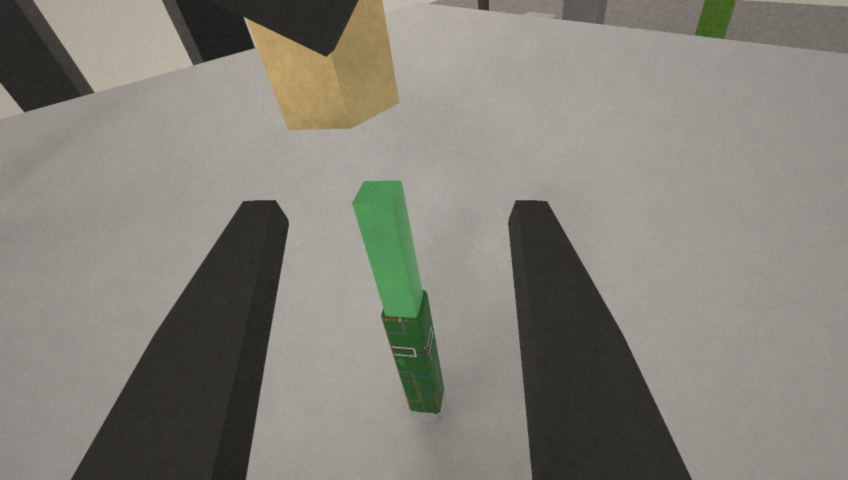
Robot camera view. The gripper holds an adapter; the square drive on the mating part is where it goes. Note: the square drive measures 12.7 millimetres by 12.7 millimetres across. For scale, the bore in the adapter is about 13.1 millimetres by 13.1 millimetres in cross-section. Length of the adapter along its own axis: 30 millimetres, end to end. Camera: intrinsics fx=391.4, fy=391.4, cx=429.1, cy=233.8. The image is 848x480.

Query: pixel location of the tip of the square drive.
[377, 192]
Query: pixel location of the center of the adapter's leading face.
[340, 105]
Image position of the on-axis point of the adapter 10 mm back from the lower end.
[328, 62]
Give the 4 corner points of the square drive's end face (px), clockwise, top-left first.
[363, 180], [402, 180], [392, 205], [351, 204]
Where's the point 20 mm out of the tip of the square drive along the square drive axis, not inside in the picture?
[362, 130]
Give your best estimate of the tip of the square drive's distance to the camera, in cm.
11.9 cm
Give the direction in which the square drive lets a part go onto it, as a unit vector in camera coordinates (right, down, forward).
[0.11, 0.76, 0.64]
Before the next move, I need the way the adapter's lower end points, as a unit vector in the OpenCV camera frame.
[0.11, 0.76, 0.64]
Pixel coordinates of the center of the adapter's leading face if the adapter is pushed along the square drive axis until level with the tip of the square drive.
[367, 206]
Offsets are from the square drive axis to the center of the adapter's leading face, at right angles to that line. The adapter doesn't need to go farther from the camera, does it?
Yes, it does.
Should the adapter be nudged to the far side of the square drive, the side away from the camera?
Yes
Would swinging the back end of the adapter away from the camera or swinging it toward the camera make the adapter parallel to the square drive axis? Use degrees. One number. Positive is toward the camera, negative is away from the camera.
0
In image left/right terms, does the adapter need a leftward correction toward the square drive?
No
